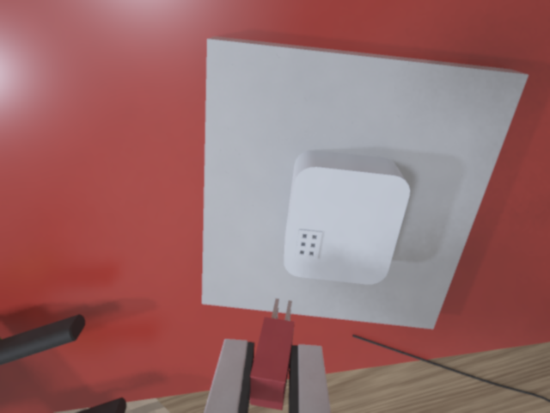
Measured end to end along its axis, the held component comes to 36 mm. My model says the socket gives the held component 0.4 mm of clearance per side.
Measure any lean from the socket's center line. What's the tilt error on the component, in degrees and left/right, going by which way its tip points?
7° right

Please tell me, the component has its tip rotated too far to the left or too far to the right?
Too far to the right.

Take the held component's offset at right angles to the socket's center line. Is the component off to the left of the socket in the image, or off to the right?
It's off to the left.

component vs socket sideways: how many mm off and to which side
12 mm, left

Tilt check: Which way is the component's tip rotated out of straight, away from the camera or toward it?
The tip is rotated 6° toward the camera.

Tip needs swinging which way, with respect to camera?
Away from the camera.

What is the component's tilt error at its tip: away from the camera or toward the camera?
The tip is off by 6° toward the camera.

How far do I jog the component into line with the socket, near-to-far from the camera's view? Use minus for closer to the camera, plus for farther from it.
+3 mm
